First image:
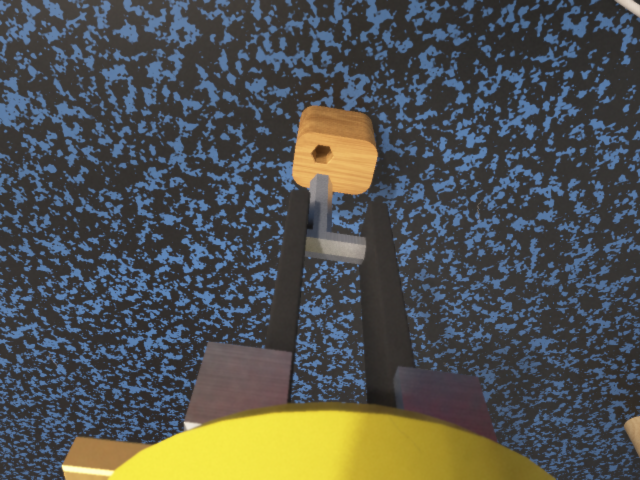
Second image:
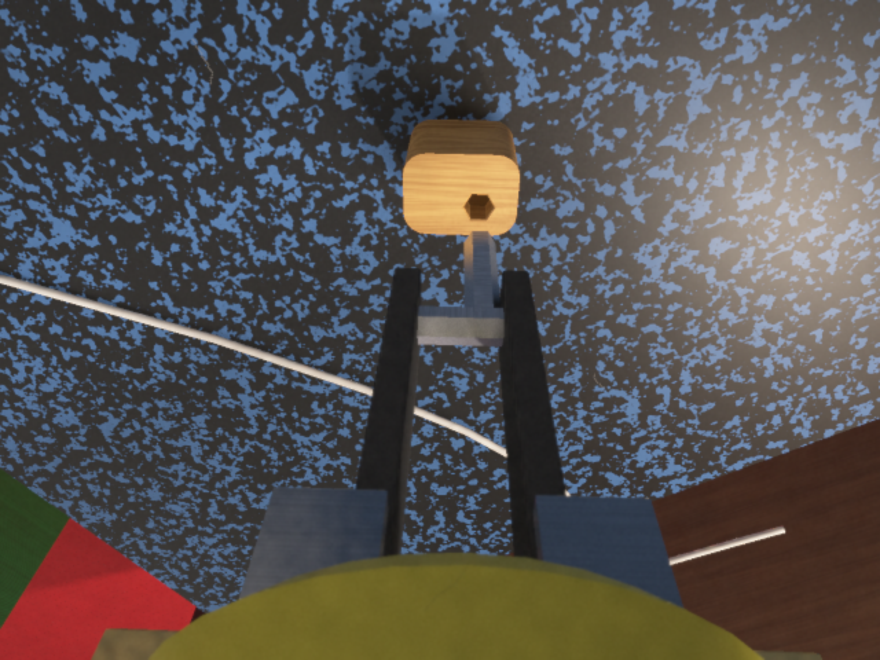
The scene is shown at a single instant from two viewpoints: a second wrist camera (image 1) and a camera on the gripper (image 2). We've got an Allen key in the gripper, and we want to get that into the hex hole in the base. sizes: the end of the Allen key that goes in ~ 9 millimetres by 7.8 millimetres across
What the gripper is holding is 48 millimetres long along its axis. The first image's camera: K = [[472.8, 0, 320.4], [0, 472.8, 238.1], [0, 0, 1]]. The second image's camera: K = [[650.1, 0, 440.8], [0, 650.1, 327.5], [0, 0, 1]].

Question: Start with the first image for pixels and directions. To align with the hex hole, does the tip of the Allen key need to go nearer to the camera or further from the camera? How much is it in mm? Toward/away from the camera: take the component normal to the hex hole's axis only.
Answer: nearer, 0.3 mm
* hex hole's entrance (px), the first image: [322, 155]
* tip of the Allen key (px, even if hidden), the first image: [321, 182]
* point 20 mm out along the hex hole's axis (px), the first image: [321, 175]
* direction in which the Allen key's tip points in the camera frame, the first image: [0.03, -0.57, 0.82]
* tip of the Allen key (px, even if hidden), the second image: [479, 242]
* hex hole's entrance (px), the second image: [478, 207]
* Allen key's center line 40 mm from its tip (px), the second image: [482, 318]
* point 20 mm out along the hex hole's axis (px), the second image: [479, 235]
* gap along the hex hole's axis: 25.4 mm
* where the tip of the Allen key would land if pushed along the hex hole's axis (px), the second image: [478, 206]
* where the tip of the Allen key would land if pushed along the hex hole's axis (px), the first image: [322, 155]
